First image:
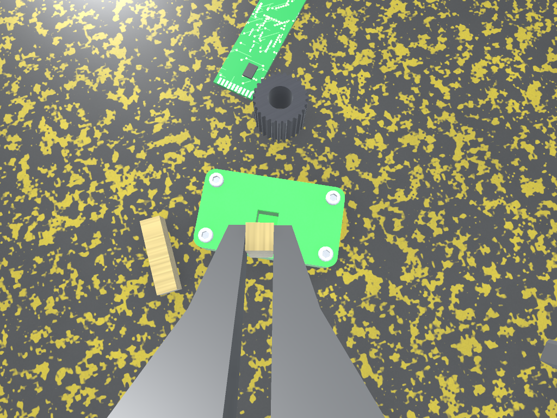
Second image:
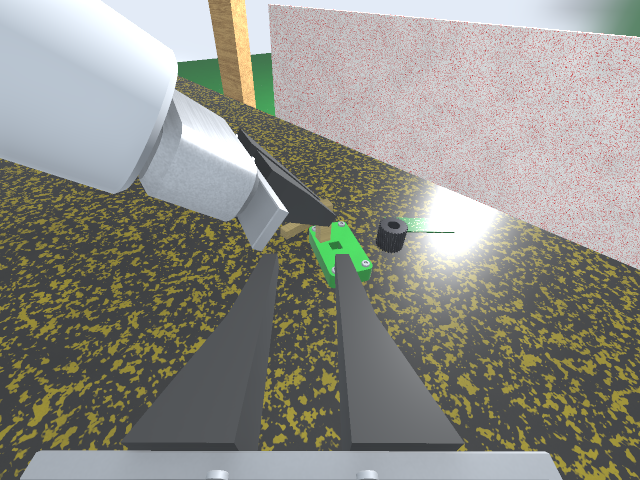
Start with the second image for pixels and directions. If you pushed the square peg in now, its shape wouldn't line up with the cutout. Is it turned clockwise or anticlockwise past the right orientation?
It's turned anticlockwise past it.
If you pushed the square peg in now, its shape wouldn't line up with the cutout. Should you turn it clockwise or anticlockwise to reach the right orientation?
Turn it clockwise.
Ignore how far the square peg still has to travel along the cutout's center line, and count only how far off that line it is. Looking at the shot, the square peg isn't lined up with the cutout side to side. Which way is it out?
Left
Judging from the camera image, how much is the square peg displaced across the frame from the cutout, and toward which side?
11.3 mm toward the left
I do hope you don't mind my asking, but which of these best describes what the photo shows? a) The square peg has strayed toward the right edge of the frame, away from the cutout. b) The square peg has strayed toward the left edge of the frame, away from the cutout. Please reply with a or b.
b
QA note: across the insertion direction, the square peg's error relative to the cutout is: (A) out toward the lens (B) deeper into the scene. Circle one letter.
A
